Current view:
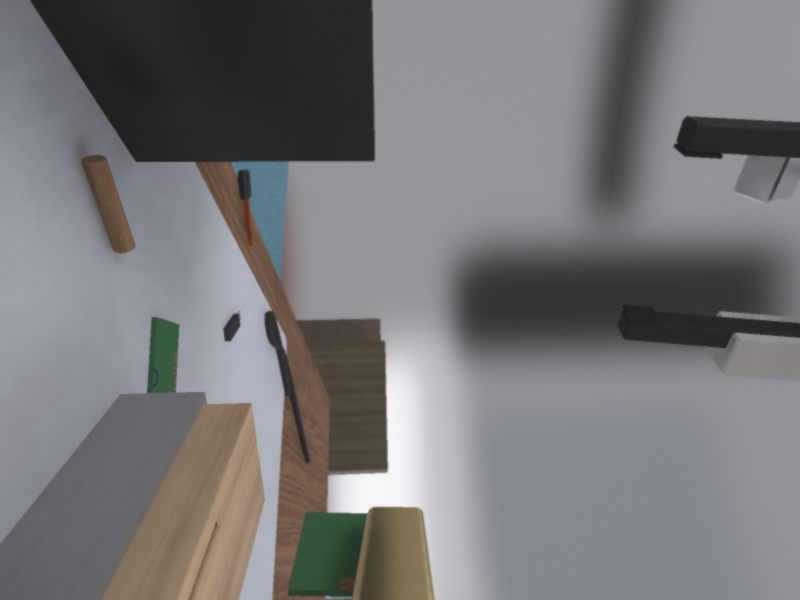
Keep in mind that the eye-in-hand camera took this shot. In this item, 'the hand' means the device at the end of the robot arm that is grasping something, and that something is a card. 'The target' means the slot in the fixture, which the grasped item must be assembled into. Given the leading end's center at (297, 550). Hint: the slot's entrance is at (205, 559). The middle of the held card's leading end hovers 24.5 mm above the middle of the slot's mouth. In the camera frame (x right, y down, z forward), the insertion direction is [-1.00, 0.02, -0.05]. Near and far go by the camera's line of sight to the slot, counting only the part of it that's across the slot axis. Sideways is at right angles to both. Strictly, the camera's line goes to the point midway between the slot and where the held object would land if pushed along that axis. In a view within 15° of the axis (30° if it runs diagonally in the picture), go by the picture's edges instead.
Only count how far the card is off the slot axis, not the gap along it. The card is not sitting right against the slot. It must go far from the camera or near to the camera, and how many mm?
Far from the camera, by 4.3 mm.
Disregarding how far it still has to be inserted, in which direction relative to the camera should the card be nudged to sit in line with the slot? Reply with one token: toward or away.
away
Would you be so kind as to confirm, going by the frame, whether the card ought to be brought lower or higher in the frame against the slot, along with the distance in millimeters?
Lower, 1.2 mm
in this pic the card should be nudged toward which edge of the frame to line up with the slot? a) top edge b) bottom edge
b
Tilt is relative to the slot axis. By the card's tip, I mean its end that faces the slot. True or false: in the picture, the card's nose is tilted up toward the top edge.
True
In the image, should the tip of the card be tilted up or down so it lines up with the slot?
down
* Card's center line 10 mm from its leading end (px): (336, 551)
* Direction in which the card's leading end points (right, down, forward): [-1.00, -0.02, -0.01]
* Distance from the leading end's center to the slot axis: 4.4 mm
